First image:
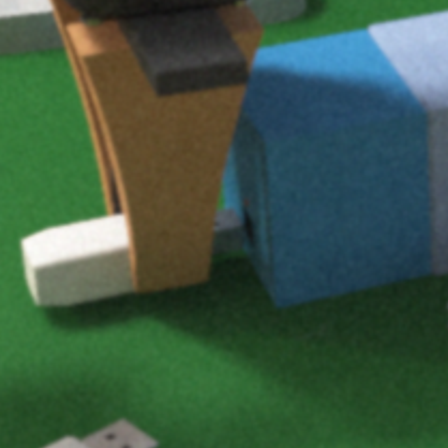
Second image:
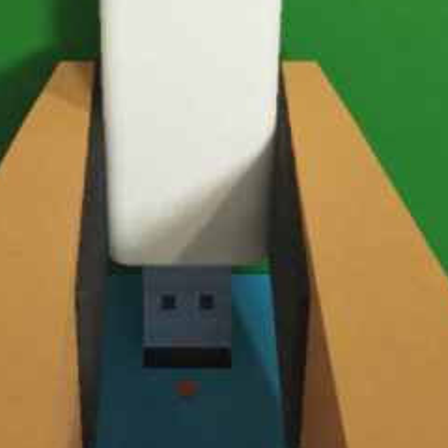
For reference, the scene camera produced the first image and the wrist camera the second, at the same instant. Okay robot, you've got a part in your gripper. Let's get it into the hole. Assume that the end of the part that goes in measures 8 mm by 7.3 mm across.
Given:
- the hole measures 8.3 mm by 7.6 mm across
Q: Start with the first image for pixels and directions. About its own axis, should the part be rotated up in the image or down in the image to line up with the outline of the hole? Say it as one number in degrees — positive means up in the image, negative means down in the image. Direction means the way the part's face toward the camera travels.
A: 0

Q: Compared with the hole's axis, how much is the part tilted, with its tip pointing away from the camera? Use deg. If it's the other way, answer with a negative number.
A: 0

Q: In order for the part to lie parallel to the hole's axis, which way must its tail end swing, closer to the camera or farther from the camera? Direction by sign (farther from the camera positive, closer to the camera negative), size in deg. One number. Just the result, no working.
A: 0

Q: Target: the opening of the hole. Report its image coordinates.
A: (248, 227)

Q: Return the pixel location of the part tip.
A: (239, 229)

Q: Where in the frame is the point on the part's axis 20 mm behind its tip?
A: (153, 247)

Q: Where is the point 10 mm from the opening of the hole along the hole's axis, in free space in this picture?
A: (206, 236)

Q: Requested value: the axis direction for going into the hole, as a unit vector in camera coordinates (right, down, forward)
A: [0.91, -0.19, 0.37]

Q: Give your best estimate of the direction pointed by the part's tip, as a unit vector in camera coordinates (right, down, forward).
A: [0.91, -0.19, 0.37]

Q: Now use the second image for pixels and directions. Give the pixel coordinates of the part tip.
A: (186, 322)

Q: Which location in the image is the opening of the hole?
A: (187, 339)

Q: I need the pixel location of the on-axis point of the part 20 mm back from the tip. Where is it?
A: (188, 149)

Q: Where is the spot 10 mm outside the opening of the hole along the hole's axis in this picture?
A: (187, 258)

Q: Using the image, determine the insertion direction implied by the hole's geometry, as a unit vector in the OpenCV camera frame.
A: [0.00, 0.88, 0.47]

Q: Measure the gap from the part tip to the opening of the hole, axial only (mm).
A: 2

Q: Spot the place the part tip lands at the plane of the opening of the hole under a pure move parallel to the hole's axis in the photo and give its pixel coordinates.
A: (186, 339)

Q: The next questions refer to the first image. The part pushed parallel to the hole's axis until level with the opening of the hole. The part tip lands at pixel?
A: (249, 227)

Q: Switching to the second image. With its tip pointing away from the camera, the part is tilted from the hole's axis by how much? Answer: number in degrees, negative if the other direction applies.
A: 0
